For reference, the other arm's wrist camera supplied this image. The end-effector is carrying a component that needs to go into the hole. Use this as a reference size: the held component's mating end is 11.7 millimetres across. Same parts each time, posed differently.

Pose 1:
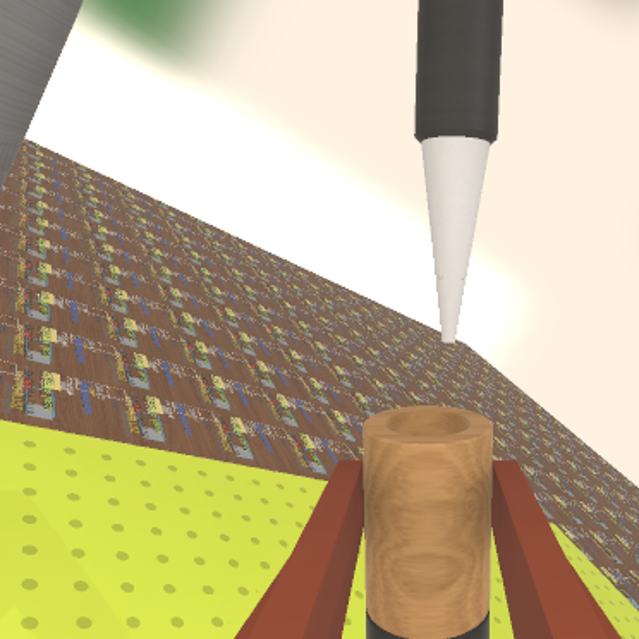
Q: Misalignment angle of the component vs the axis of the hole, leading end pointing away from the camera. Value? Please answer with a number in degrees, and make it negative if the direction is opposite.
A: -2
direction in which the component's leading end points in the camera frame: [-0.03, 0.99, 0.11]

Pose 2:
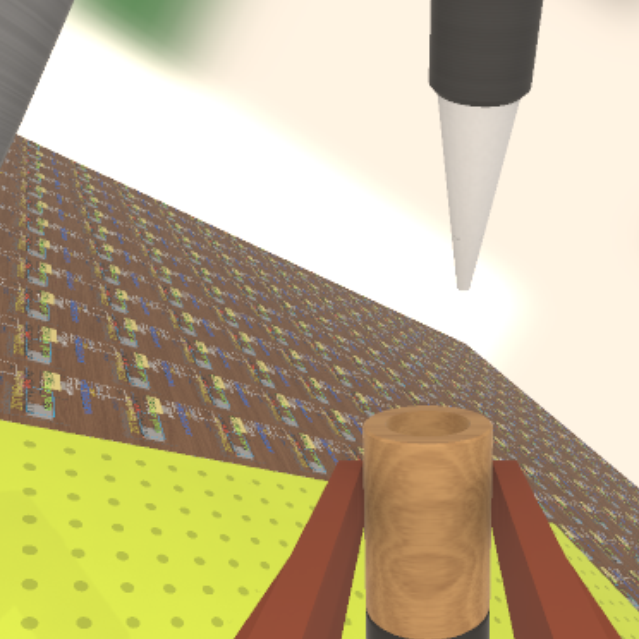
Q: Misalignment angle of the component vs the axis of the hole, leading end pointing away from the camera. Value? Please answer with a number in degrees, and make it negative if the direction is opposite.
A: +32
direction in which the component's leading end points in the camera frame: [-0.03, 0.75, 0.66]

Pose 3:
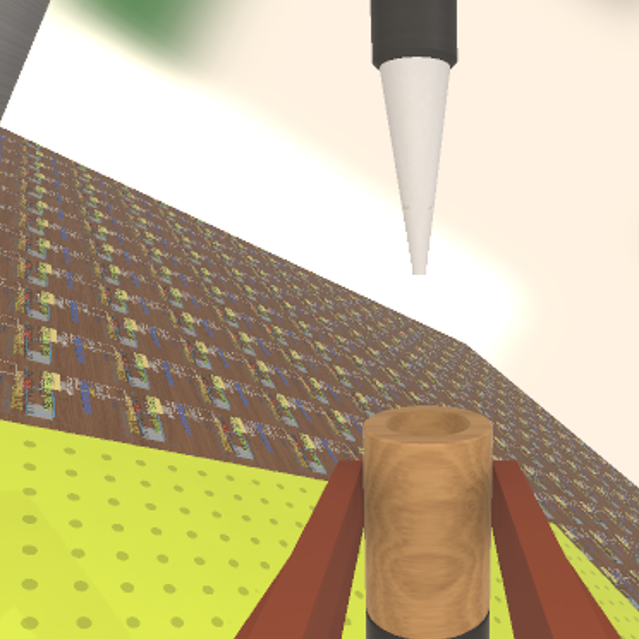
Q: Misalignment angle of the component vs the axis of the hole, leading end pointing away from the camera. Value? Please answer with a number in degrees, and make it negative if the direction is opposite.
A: -1
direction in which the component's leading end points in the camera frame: [0.02, 0.99, 0.14]

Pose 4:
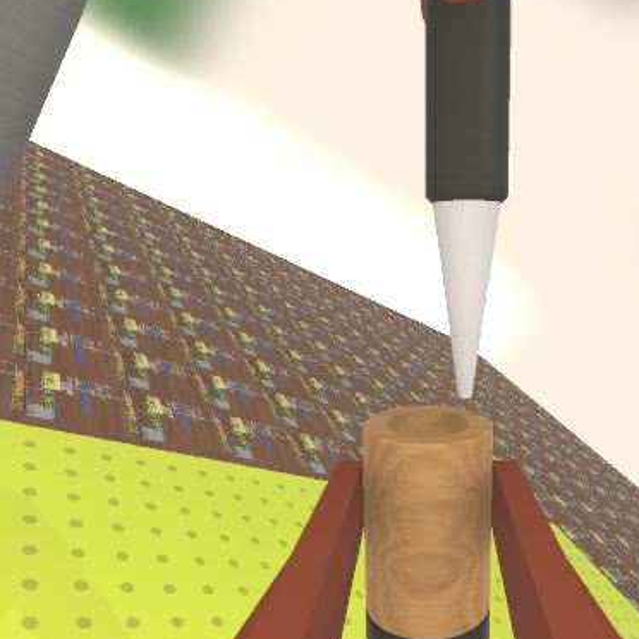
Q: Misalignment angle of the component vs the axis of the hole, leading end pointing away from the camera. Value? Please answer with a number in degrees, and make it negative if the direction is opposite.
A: -1
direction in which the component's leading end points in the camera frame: [0.00, 0.99, 0.13]

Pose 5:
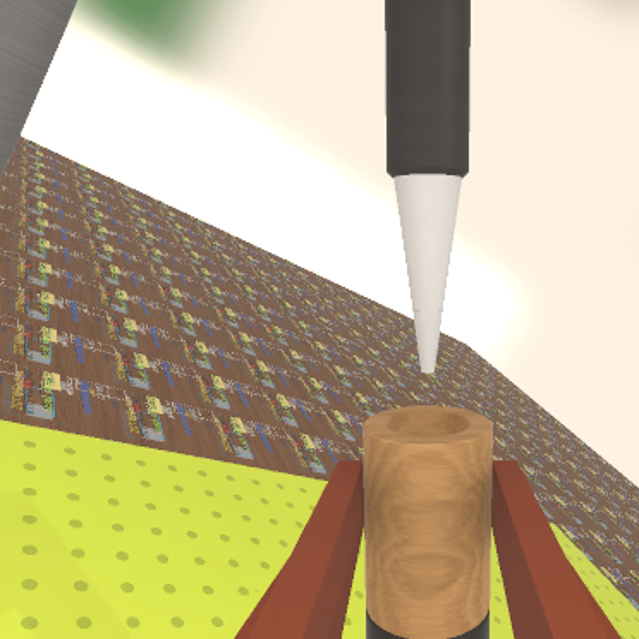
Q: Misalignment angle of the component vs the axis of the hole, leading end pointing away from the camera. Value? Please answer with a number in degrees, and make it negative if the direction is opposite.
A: 0
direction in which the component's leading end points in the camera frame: [0.00, 0.99, 0.15]

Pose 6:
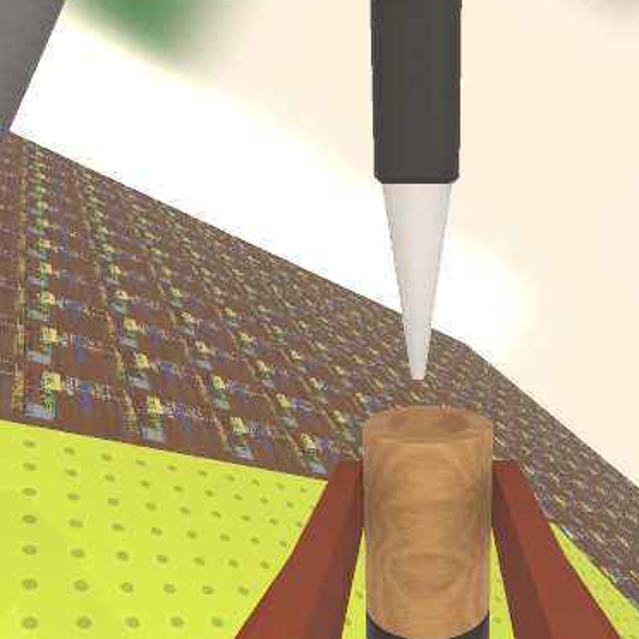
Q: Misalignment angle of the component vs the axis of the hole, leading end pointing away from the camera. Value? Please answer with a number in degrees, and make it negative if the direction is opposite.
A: +6
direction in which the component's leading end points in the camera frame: [0.00, 0.97, 0.26]

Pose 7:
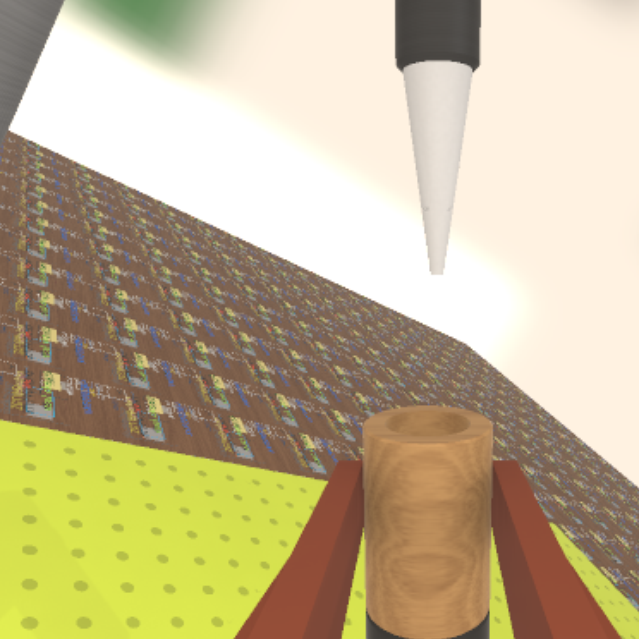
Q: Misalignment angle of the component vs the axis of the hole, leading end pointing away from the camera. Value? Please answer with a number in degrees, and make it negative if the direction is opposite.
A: 0
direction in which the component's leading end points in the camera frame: [0.00, 0.99, 0.15]

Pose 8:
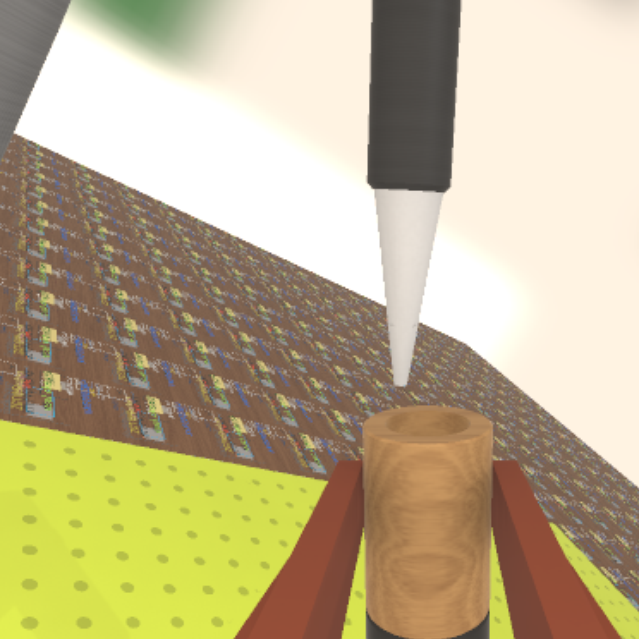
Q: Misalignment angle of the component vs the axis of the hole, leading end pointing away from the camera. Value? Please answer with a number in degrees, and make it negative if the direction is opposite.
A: +4
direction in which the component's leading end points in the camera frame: [-0.05, 0.98, 0.21]
